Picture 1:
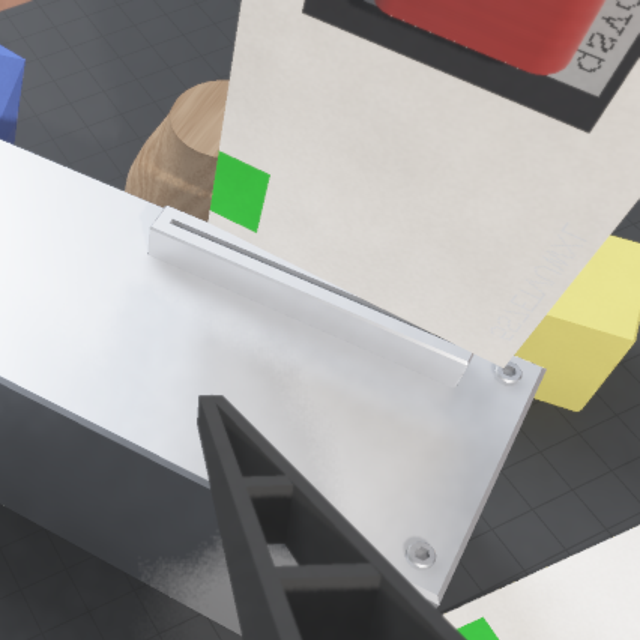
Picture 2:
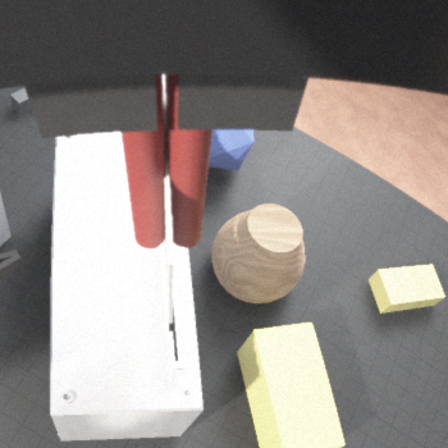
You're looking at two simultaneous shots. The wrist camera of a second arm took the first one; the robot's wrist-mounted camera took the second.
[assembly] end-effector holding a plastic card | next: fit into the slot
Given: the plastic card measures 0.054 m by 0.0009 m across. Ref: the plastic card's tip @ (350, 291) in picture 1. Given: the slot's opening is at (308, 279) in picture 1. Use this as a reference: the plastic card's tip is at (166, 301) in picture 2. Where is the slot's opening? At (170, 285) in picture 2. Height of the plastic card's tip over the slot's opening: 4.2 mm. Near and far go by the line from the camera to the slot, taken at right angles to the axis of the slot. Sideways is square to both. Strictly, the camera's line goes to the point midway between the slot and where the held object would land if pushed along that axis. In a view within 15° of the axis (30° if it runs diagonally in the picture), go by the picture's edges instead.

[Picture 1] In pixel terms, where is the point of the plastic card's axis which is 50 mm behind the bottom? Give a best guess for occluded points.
(440, 76)
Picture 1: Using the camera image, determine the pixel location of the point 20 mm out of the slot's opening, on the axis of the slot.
(333, 196)
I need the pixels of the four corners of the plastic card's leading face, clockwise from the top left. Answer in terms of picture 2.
(162, 233), (165, 233), (171, 377), (168, 377)
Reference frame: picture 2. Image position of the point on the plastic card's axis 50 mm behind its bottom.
(166, 226)
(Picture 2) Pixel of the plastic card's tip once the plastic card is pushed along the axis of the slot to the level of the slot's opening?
(165, 306)
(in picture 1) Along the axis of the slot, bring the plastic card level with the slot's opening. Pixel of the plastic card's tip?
(345, 306)
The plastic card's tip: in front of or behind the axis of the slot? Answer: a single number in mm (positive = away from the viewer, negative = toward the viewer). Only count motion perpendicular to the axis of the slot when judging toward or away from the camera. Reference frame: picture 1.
-4
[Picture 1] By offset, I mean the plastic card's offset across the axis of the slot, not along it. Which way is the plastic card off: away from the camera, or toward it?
toward
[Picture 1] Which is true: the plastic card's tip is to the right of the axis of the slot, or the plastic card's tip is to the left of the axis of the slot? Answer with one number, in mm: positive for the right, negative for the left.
+7
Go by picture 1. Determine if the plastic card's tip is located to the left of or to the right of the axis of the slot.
right
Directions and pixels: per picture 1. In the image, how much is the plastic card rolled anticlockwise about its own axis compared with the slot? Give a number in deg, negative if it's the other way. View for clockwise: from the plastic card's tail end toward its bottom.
-2
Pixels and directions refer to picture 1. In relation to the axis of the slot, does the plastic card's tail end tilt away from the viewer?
no
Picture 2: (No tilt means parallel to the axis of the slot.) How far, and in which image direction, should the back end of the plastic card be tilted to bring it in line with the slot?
6° to the right
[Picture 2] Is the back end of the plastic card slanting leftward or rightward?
It slants leftward.
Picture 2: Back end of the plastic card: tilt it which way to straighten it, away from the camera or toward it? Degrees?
Away from the camera, 5°
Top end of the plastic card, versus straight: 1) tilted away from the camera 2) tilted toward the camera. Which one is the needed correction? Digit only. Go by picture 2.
1
